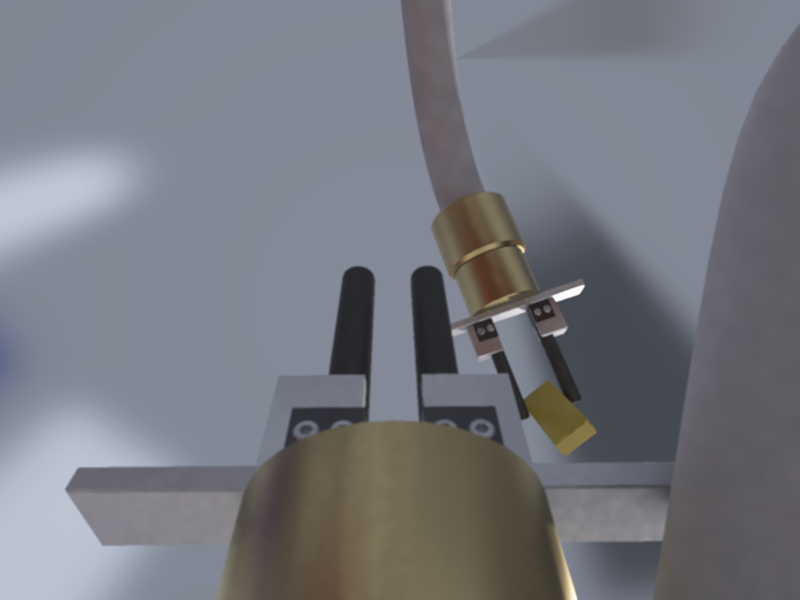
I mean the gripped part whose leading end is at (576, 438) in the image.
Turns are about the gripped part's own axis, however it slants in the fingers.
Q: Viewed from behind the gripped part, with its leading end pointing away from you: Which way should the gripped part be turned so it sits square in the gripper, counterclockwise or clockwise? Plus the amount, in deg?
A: 22° counterclockwise
